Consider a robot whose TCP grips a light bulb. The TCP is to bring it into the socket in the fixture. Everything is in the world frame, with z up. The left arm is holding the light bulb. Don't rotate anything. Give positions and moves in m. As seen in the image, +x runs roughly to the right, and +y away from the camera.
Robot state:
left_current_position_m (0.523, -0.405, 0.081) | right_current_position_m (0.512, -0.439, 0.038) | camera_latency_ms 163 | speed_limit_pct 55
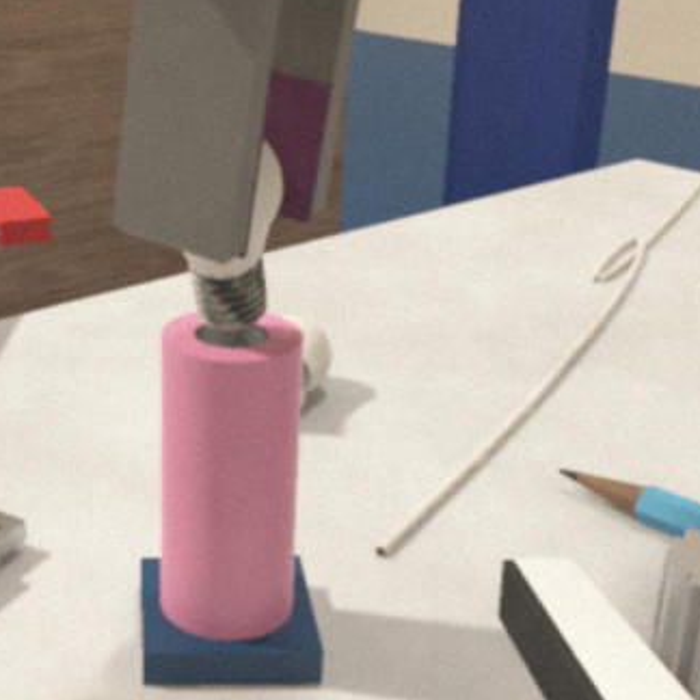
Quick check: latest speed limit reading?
55%
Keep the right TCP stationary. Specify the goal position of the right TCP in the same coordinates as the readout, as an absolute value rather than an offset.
(0.512, -0.439, 0.038)
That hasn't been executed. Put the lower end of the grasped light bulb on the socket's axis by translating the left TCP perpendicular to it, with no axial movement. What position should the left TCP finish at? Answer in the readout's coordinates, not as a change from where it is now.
(0.523, -0.405, 0.081)
